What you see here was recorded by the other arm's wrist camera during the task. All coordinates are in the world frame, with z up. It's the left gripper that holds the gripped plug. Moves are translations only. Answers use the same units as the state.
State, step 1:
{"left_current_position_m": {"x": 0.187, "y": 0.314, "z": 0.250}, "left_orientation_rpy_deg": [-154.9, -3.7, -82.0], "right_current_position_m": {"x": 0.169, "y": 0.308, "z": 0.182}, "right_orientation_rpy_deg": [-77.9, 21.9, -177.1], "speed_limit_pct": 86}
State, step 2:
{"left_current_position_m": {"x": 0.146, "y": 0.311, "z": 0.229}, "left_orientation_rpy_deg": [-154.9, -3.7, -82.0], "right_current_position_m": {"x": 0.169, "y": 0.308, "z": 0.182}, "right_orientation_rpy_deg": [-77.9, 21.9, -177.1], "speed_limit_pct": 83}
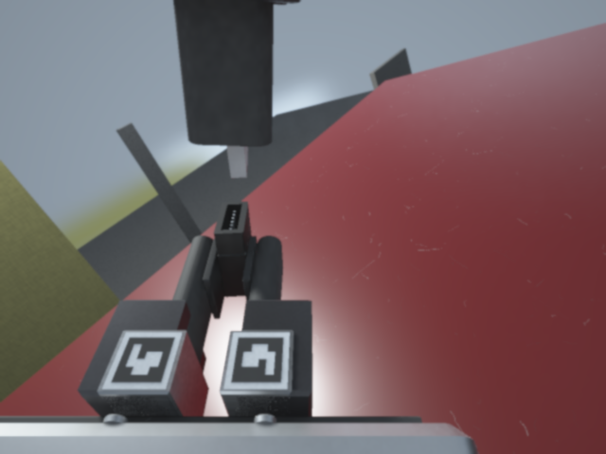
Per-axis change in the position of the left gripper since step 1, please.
{"x": -0.041, "y": -0.003, "z": -0.021}
